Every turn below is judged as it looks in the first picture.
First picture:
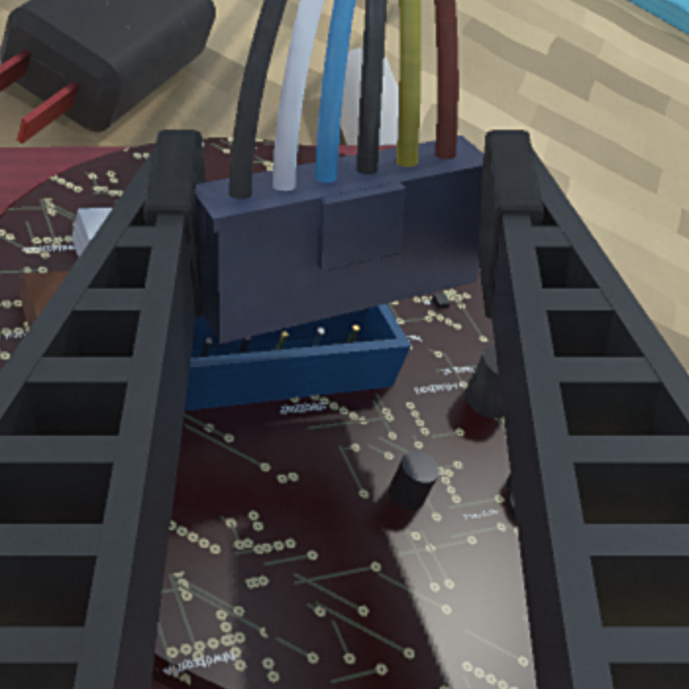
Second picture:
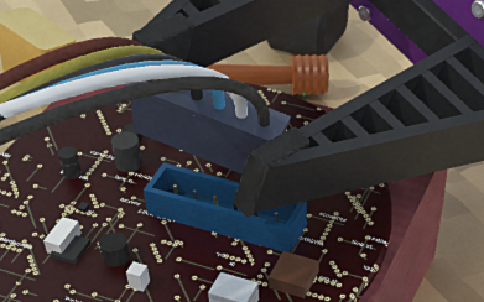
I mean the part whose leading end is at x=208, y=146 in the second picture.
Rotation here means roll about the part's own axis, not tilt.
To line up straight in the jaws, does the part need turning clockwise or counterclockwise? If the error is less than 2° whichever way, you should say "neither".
Clockwise

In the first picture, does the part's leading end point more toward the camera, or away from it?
Away
